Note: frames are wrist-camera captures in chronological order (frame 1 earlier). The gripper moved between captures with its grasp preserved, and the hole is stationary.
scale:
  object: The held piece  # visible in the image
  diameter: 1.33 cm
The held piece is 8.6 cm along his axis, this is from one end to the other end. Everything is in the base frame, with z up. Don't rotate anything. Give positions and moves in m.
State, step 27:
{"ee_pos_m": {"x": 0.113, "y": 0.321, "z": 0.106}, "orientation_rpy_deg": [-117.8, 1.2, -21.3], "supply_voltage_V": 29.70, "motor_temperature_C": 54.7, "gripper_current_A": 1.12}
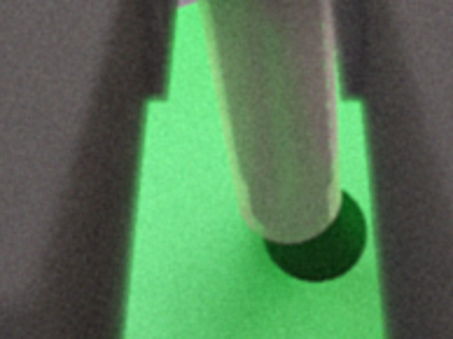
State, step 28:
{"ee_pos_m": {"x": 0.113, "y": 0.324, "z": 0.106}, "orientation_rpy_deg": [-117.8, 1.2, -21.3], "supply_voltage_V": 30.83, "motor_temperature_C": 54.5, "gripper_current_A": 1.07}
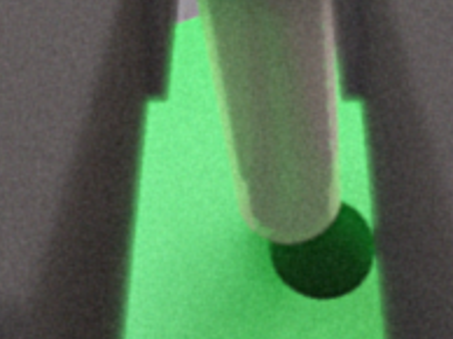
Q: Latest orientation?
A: [-117.8, 1.2, -21.3]

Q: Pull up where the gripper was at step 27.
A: {"x": 0.113, "y": 0.321, "z": 0.106}
